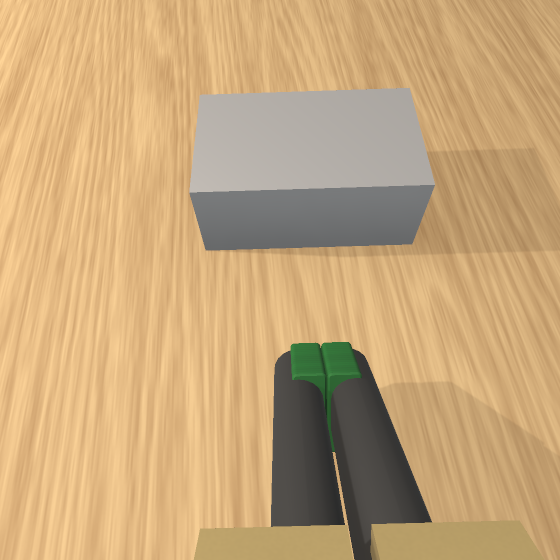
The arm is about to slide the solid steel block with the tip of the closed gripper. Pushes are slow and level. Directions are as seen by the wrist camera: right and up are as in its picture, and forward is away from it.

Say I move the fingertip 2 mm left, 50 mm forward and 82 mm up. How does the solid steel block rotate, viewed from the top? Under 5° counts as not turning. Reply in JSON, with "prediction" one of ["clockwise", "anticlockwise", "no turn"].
{"prediction": "no turn"}

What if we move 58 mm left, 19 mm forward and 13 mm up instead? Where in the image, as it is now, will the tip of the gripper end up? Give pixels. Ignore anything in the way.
[157, 330]

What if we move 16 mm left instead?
[270, 377]

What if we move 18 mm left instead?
[265, 378]

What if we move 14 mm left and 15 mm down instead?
[277, 424]
